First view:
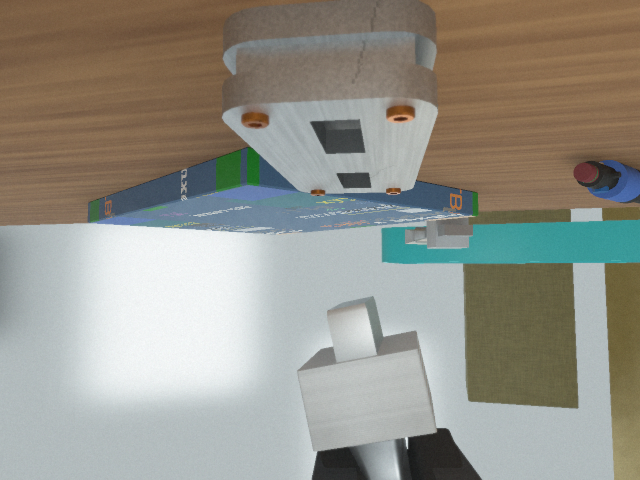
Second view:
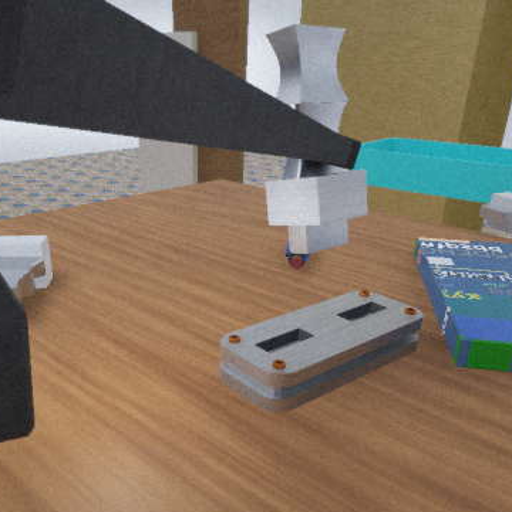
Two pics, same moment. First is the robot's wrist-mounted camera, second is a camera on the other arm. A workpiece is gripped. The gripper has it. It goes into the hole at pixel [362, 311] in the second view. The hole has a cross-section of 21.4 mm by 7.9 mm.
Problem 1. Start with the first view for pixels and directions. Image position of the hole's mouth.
(355, 181)
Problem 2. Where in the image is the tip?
(352, 302)
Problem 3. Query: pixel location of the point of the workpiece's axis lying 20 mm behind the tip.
(374, 403)
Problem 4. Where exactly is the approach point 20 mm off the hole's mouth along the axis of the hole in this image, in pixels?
(355, 258)
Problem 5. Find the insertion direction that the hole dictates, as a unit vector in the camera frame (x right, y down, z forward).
[0.00, -1.00, 0.08]
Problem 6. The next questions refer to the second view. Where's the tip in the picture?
(319, 248)
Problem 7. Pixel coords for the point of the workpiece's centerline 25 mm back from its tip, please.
(314, 169)
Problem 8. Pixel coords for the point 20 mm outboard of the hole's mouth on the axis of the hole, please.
(369, 261)
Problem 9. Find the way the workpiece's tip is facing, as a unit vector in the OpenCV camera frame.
[0.12, 0.95, 0.30]
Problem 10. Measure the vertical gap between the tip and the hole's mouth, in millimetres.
29.6
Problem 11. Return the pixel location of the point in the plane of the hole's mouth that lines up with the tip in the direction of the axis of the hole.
(311, 328)
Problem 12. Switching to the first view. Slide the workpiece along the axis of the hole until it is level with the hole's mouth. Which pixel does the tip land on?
(351, 156)
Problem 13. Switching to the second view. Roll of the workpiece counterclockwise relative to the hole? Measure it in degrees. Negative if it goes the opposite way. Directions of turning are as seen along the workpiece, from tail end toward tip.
3
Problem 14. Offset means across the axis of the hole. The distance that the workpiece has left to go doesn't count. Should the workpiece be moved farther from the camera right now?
Yes
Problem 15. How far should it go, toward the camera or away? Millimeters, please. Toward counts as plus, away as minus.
-20.5 mm
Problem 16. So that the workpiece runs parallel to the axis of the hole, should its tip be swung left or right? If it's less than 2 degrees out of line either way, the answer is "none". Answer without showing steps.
left
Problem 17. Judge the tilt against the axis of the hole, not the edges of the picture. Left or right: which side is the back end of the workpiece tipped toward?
Left
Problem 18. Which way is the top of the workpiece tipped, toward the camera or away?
away
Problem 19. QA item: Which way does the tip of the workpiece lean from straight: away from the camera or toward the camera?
The tip leans 8° toward the camera.
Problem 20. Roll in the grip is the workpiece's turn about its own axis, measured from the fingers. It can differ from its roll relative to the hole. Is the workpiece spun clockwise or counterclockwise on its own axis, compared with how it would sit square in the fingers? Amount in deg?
11 degrees counterclockwise
